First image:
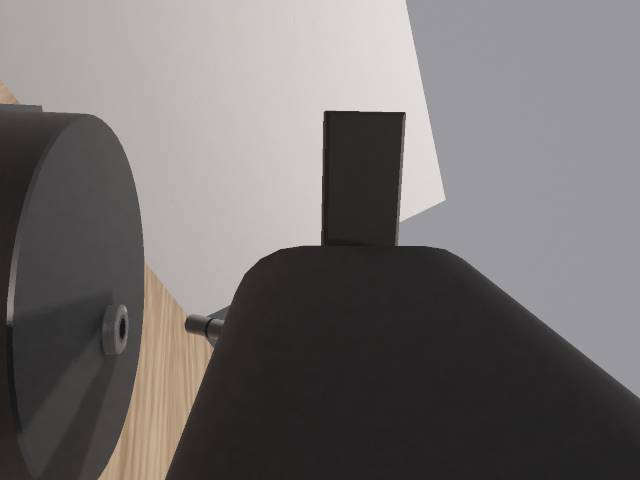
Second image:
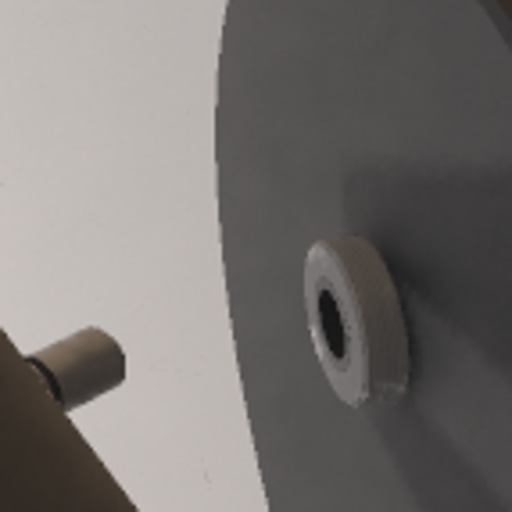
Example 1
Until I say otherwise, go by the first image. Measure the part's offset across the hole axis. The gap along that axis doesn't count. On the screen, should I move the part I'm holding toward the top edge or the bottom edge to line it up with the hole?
bottom
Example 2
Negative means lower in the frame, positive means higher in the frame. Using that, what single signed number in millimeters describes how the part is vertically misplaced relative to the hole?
+1 mm
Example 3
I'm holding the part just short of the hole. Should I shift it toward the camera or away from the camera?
I should shift it toward the camera.
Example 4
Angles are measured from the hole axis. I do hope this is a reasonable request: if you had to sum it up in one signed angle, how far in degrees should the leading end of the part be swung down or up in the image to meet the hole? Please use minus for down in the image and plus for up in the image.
-13°
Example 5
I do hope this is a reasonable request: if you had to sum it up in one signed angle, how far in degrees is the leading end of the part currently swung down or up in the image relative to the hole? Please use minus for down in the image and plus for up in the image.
+13°
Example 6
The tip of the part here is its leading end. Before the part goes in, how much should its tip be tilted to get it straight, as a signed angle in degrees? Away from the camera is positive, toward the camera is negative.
-31°
